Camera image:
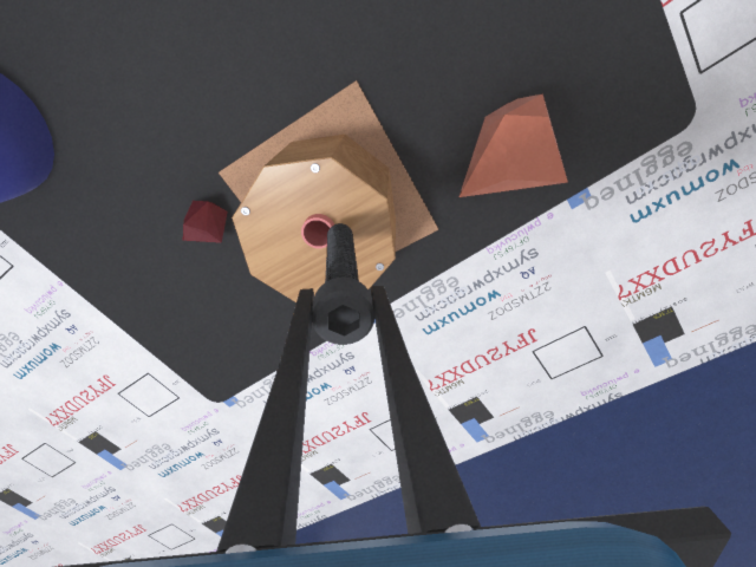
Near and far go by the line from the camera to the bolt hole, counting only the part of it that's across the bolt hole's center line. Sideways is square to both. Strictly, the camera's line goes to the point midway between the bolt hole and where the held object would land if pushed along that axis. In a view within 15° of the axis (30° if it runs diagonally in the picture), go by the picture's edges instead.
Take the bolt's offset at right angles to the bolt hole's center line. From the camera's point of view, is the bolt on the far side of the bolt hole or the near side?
The near side
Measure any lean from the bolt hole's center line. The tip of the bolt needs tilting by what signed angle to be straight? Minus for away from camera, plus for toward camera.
+6°
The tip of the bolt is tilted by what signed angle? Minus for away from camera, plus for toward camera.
-6°
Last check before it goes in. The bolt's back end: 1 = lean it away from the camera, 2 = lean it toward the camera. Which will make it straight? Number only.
1
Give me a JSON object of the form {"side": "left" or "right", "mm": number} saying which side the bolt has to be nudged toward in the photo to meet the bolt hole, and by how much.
{"side": "left", "mm": 13.2}
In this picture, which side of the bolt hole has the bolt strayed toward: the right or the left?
It has strayed toward the right.
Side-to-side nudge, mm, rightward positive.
-13.2 mm
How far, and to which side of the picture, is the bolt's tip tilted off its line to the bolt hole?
6° to the left
